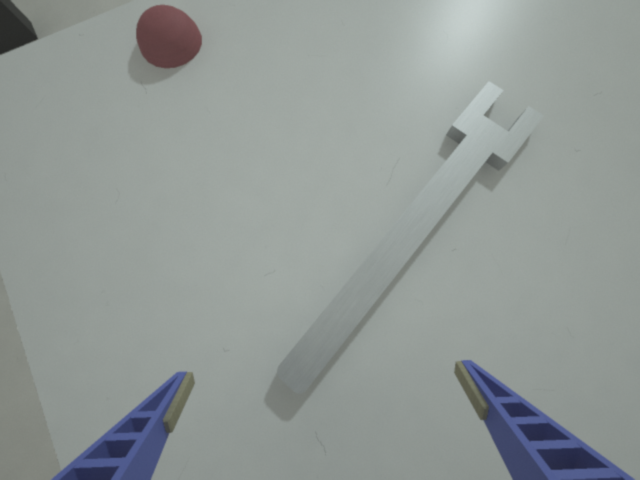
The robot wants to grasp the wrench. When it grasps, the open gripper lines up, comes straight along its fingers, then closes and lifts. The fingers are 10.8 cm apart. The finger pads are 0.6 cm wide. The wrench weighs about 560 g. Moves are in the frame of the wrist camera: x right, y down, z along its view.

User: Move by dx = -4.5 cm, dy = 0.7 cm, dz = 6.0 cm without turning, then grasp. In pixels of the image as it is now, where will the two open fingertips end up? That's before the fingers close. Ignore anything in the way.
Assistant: [158, 345] and [337, 338]

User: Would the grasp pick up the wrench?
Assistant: No
